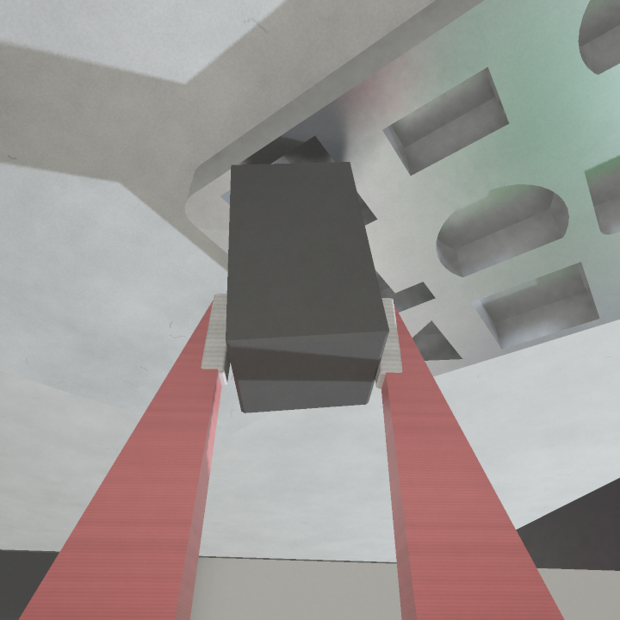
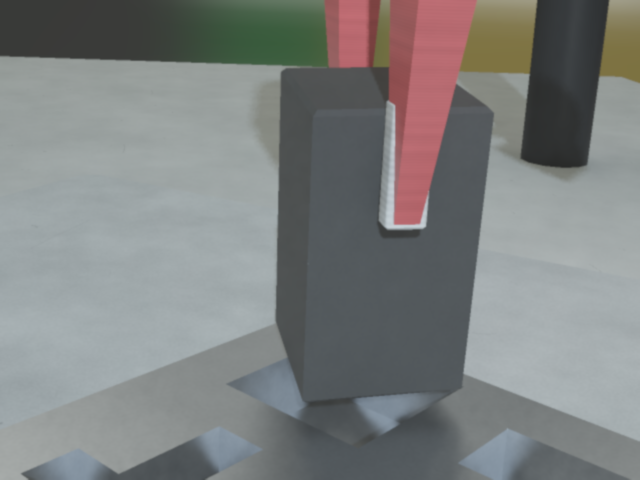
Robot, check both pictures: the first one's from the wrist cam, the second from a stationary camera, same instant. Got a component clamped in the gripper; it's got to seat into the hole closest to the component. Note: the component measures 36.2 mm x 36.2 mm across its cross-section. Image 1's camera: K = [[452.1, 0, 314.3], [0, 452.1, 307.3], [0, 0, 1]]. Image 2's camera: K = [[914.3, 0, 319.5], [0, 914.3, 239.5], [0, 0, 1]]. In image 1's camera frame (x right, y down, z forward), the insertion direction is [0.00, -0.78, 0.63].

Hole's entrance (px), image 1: (300, 208)
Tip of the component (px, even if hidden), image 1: (291, 207)
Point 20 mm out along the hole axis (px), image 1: (299, 247)
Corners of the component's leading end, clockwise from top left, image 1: (235, 165), (345, 162), (337, 242), (244, 245)
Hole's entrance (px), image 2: (345, 385)
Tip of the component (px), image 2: (363, 356)
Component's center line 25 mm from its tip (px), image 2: (369, 260)
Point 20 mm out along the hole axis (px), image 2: (350, 306)
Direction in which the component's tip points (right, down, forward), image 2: [-0.04, 0.92, 0.40]
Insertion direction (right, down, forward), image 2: [-0.04, 0.95, 0.31]
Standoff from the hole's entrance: 5.8 mm
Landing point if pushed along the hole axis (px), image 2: (361, 378)
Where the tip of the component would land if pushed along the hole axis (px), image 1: (291, 197)
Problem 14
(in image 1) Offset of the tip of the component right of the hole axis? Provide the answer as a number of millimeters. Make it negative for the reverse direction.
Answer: -3.3
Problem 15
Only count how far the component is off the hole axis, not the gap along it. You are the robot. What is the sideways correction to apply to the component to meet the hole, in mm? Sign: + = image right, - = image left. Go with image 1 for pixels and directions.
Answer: +3.3 mm
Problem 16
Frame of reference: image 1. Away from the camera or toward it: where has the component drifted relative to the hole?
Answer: Toward it
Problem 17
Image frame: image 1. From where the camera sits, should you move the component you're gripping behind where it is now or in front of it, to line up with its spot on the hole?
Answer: Behind
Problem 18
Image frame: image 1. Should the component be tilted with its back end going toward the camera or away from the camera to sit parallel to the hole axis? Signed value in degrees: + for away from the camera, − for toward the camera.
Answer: -1
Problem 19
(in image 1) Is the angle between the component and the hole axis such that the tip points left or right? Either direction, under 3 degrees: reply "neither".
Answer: Left
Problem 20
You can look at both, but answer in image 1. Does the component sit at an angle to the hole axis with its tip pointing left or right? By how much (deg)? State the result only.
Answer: 6 degrees left
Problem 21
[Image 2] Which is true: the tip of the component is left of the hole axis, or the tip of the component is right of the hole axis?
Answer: Right
